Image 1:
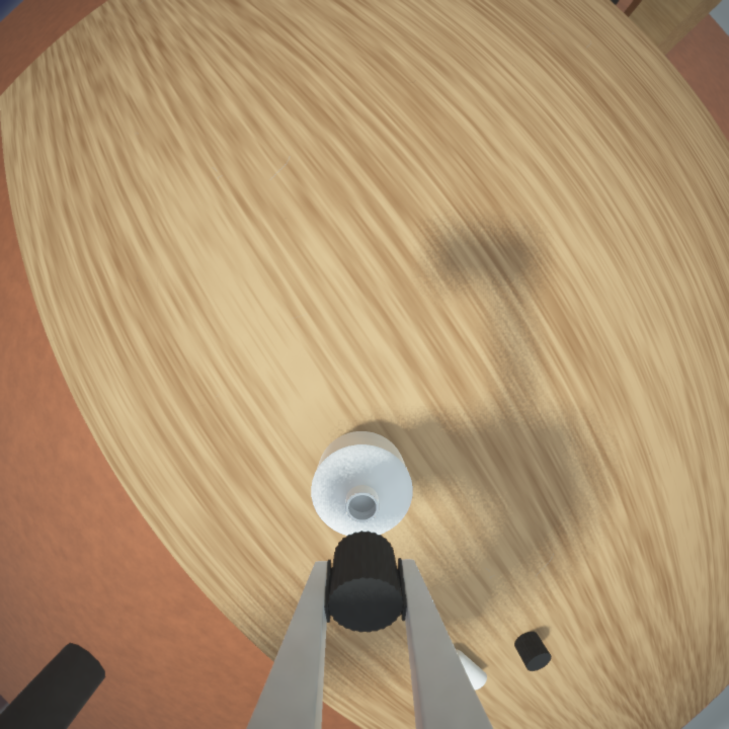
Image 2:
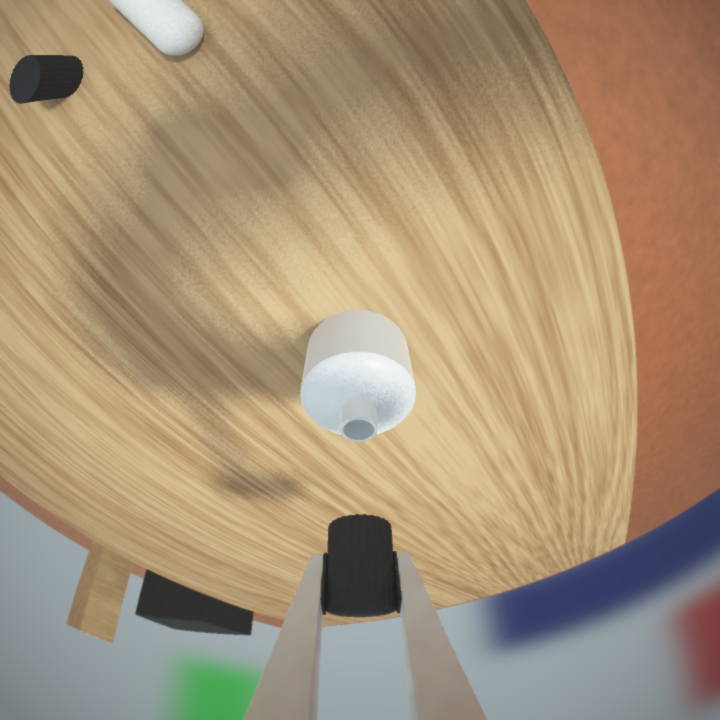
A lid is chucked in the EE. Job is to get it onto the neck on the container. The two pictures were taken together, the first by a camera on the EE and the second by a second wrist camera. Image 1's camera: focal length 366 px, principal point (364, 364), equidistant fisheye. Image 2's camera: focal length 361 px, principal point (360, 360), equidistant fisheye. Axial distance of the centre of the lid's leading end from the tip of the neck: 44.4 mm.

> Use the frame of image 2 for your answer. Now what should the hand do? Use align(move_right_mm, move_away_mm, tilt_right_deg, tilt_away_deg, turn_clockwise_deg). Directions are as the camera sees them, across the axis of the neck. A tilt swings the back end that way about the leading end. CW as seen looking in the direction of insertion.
align(0.2, 0.1, 0, 0, 0)
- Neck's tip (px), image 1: (362, 507)
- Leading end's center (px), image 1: (364, 556)
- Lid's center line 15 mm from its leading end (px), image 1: (364, 579)
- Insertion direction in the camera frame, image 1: [-0.02, -0.02, 1.00]
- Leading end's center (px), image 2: (359, 528)
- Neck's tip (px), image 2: (358, 430)
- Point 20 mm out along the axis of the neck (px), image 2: (359, 470)
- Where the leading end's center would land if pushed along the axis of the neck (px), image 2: (358, 430)
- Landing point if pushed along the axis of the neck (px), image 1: (362, 507)
